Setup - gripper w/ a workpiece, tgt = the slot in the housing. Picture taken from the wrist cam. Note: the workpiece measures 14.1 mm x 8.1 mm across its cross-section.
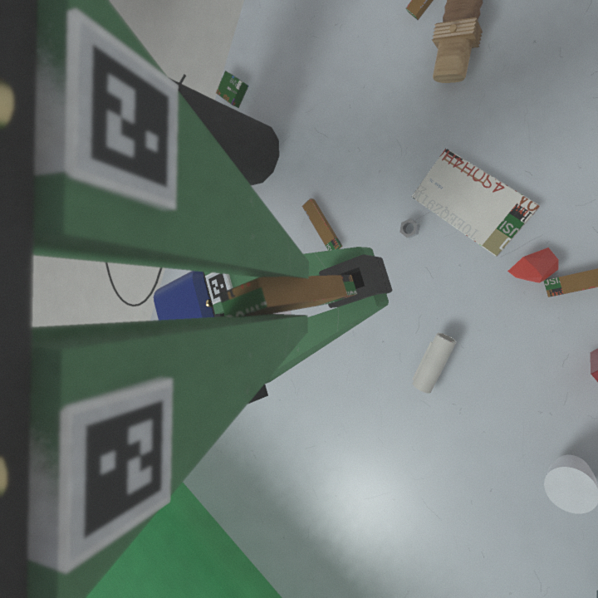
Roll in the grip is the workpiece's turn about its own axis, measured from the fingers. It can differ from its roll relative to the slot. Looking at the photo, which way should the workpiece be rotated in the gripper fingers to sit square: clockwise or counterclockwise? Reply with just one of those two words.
clockwise
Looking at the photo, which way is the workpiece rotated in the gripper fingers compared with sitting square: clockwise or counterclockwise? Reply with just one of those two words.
counterclockwise
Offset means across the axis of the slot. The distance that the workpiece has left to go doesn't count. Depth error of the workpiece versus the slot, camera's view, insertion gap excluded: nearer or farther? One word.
nearer
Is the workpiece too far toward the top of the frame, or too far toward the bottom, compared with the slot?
Too far toward the bottom
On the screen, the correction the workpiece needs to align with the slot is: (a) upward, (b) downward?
(a) upward
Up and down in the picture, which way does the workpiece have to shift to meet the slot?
Up
